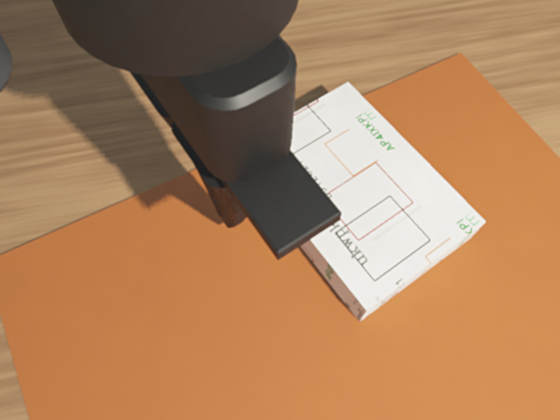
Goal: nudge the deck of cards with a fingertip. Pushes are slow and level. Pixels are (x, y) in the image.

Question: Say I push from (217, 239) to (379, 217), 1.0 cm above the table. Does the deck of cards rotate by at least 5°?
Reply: Yes.
